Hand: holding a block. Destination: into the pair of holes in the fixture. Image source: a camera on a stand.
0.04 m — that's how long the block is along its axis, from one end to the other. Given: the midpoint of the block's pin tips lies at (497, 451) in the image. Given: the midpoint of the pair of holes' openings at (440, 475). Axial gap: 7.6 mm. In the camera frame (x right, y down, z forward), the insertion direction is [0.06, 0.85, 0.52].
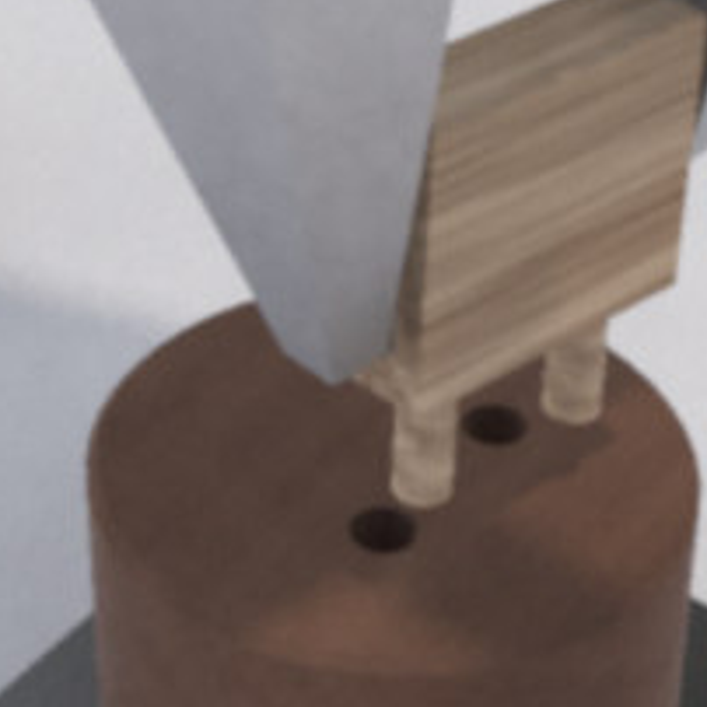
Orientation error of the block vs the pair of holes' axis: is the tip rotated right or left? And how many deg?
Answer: Left, 1 degree

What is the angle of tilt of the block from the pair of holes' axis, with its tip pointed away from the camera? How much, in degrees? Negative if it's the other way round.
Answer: -3

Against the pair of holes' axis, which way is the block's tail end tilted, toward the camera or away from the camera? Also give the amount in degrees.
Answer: Away, 3 degrees

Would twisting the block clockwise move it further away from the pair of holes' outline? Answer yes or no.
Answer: Yes

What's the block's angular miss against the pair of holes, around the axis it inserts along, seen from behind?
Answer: 12 degrees clockwise

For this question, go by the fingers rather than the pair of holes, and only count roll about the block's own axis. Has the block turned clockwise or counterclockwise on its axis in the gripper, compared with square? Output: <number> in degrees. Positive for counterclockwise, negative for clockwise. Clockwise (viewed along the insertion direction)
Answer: 0

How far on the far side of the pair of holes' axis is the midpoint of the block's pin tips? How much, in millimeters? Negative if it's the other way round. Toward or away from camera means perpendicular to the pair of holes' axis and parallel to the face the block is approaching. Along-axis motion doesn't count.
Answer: -5.3

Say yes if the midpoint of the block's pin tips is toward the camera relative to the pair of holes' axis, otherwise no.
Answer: Yes

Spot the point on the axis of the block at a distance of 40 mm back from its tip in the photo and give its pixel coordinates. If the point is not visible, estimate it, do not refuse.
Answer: (528, 47)

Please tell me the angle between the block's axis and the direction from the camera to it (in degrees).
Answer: 54 degrees

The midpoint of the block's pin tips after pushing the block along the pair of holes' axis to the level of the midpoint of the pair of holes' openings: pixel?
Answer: (494, 517)

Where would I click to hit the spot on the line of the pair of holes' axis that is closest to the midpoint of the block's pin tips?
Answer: (442, 410)
